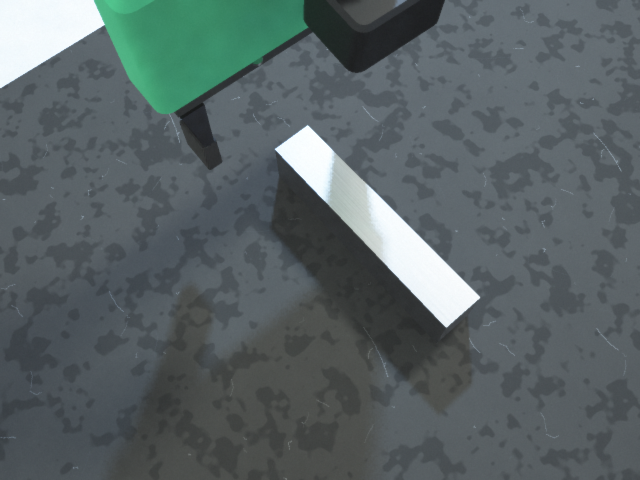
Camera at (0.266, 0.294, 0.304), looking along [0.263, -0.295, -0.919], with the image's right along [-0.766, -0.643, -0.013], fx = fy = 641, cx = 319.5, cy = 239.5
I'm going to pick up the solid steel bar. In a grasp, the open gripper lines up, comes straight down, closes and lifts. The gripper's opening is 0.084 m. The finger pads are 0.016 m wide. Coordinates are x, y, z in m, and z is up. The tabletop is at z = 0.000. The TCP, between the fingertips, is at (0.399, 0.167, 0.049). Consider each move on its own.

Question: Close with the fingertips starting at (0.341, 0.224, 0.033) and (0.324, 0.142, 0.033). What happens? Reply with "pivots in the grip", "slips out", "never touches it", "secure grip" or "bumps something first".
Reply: never touches it

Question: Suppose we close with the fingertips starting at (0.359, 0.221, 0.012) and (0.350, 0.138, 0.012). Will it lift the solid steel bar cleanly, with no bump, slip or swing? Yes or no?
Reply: Yes

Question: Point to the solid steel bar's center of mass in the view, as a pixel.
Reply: (370, 231)
